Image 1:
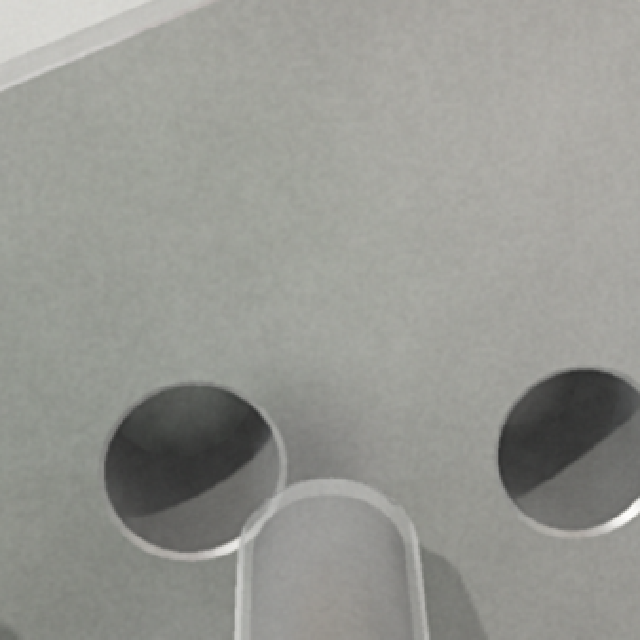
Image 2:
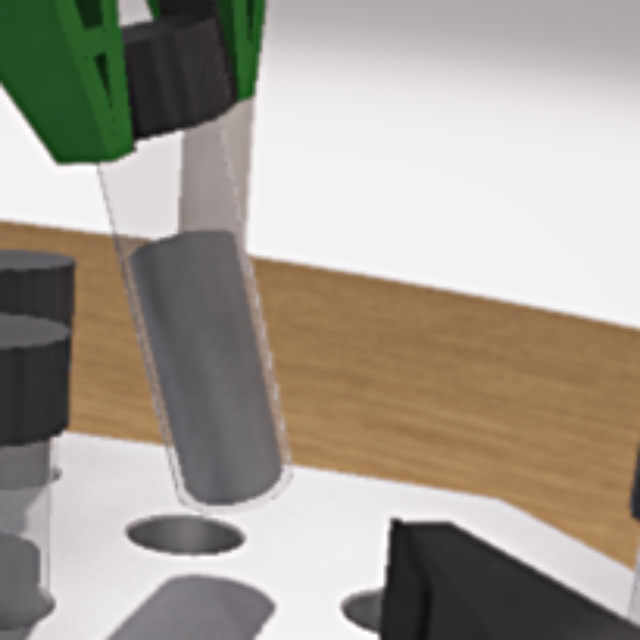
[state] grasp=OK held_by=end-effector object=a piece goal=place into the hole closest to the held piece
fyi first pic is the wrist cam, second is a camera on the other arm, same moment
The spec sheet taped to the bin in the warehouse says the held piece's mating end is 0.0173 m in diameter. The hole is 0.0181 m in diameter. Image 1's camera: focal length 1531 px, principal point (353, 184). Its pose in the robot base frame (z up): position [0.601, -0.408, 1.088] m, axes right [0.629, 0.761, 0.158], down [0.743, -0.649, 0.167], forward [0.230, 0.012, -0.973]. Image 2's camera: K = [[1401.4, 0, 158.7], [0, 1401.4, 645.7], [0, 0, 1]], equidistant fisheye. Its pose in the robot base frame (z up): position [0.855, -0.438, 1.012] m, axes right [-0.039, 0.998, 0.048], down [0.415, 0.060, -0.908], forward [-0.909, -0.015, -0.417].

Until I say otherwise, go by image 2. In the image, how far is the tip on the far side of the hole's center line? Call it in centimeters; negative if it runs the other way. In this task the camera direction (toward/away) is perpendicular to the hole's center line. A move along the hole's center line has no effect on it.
-1.1

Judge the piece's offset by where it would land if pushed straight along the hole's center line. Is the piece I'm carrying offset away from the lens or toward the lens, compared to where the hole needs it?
It's offset toward the lens.

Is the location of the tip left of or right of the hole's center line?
Right

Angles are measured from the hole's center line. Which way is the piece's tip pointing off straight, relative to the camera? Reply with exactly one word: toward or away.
away

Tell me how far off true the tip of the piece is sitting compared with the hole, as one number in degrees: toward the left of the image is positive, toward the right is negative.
-14.9°

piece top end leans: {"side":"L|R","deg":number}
{"side":"L","deg":14.9}
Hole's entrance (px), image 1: (193, 471)
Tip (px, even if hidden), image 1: (328, 544)
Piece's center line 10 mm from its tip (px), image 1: (330, 615)
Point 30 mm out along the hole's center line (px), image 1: (213, 597)
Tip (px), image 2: (236, 488)
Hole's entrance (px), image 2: (185, 534)
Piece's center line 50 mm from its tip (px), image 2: (161, 158)
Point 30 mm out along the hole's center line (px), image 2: (196, 346)
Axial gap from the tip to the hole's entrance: 1.1 cm
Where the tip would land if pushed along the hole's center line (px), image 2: (230, 562)
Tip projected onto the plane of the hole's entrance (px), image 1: (312, 501)
